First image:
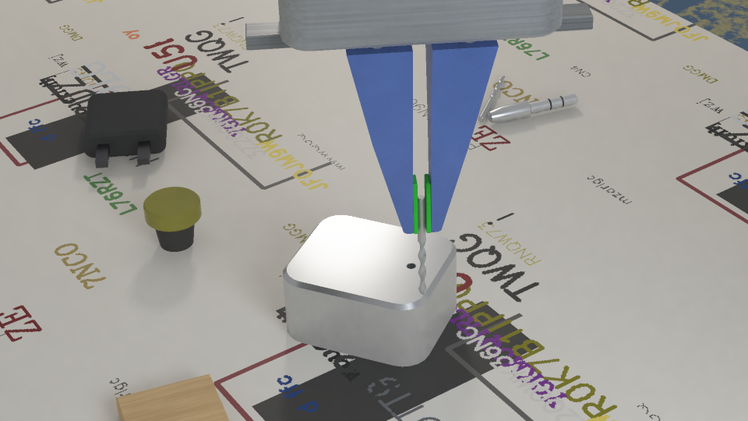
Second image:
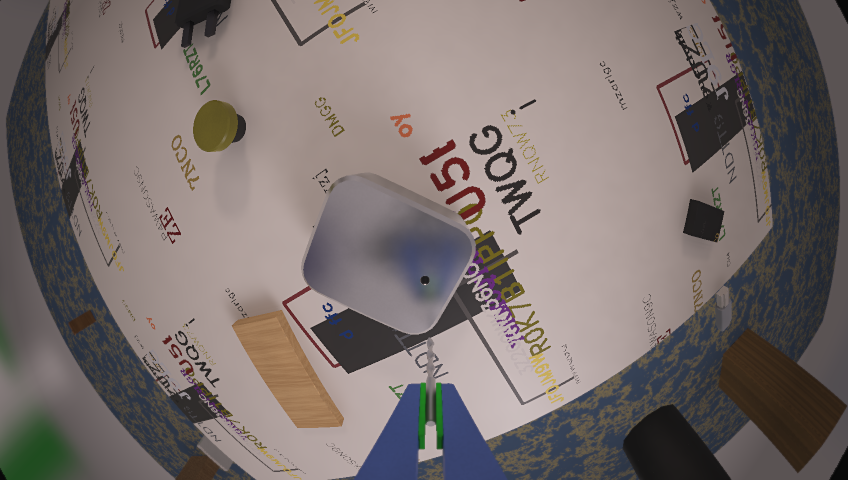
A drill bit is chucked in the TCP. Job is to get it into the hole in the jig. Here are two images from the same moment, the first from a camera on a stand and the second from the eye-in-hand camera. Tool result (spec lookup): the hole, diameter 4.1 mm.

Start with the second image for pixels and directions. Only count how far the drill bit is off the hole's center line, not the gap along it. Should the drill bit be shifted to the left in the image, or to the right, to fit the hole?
It should be shifted to the left.

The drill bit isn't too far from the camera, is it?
Yes, it is.

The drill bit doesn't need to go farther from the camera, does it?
No, it doesn't.
